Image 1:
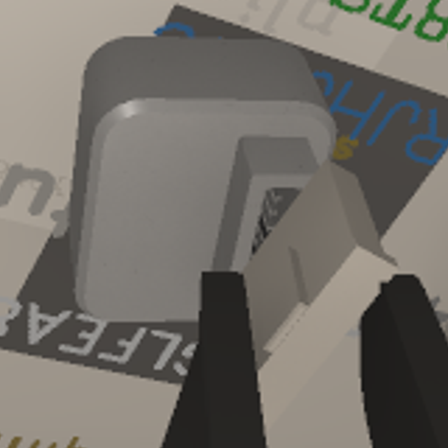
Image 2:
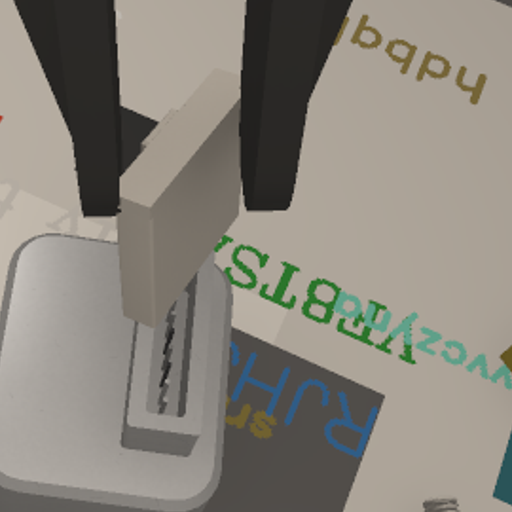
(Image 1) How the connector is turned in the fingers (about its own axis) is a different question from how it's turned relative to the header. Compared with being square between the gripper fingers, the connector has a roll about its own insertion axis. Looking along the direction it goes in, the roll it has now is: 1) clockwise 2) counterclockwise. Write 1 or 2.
1
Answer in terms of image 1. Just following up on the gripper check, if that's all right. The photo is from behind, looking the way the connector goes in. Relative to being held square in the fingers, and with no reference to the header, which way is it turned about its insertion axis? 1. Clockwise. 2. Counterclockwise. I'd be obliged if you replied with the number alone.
1
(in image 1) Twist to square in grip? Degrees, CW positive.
-31°
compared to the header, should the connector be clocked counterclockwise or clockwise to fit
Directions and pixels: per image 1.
counterclockwise
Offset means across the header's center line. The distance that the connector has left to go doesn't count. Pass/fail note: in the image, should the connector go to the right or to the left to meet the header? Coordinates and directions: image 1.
To the left
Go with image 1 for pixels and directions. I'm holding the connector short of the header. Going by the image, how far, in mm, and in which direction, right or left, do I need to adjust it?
4 mm, left
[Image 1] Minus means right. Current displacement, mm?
-4 mm
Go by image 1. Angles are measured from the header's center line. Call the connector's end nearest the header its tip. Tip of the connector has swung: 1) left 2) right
2
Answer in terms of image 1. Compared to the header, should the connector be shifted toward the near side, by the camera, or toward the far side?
Toward the far side, 8 mm.
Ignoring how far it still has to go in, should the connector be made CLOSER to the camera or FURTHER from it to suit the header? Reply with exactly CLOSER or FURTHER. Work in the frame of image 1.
FURTHER
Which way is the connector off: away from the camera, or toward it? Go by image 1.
toward
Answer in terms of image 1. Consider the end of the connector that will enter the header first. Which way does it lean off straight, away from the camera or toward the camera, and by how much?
Away from the camera, 14°
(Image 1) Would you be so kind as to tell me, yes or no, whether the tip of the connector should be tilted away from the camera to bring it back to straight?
No
